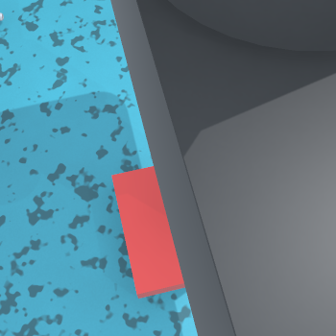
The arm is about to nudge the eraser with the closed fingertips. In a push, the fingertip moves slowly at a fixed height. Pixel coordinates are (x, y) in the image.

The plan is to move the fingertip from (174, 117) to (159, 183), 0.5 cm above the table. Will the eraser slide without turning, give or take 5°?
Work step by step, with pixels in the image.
In the image, it goes mostly down.
The center of mass is at (148, 229).
The push's line passes through the center of mass.
Pushing down, through the center of mass, slides it with almost no turn.
Answer: Yes.
